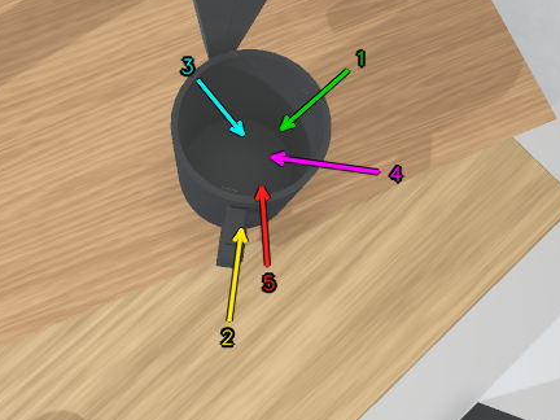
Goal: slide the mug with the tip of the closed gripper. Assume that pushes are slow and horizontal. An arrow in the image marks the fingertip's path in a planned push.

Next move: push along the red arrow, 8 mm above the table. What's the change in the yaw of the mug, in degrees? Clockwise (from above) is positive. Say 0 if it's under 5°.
-15
